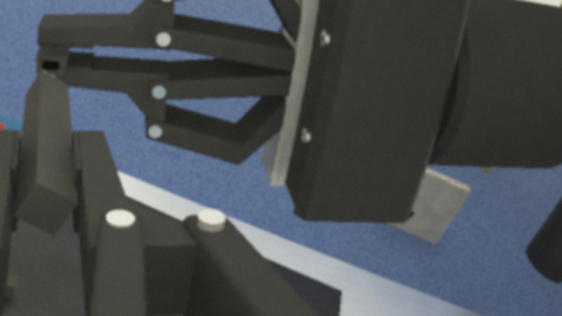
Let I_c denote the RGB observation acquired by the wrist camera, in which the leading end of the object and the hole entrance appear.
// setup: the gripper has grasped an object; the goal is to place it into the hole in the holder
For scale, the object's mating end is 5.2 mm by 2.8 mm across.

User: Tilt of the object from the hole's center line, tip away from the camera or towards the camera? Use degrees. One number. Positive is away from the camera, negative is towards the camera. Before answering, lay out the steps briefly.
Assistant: If it were straight, the object would be seen about 23° from end-on
It's seen about 19° from end-on
Its rear end leans 23 - 19 = 4° towards the camera, so its tip points away from the camera
=> +4

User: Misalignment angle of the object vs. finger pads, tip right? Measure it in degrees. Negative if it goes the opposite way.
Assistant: 0

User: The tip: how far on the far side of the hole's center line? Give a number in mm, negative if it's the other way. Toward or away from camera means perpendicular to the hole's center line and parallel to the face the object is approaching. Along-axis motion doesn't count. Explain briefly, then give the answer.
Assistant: Tip at (46, 76), hole at (50, 65)
Gap along the axis ≈ 9.6 mm
Pushed straight in, it lands at (50, 65)
Its miss has a component of 0.2 px towards the camera
Scale that way ≈ 2.86 px/mm
Offset = 0.2 / 2.86 = 0.1 mm
=> -0.1

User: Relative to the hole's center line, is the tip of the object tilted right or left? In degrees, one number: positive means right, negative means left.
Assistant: -5

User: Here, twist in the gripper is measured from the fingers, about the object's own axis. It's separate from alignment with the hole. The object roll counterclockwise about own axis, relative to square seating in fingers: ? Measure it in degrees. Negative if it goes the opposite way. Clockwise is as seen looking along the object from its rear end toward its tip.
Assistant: -30

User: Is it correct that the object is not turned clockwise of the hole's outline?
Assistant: No
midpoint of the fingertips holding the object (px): (46, 160)
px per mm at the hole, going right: 3.1
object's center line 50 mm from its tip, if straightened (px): (22, 158)
